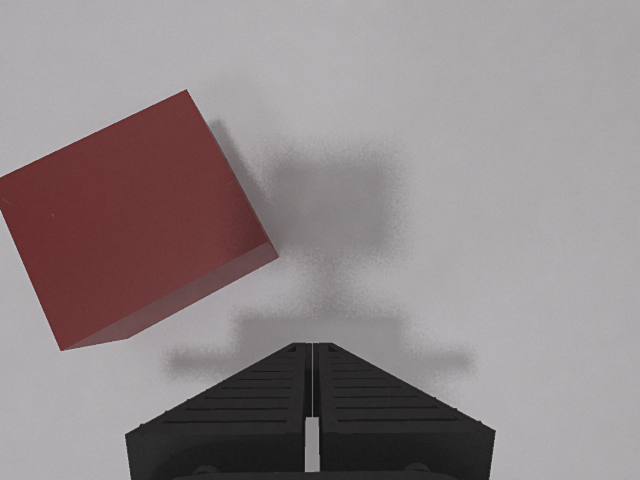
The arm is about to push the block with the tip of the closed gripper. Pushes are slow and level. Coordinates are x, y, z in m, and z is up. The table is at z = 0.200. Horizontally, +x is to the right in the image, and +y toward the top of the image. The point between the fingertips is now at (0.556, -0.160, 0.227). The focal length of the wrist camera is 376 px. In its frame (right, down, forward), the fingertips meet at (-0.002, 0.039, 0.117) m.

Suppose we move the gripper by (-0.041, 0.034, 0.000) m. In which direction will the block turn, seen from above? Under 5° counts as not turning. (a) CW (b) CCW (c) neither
c

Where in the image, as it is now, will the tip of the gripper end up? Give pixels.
(187, 255)

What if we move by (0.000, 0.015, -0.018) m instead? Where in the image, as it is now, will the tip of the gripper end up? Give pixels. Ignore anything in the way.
(312, 314)

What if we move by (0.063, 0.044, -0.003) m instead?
(497, 229)

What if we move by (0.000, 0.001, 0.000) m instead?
(312, 362)
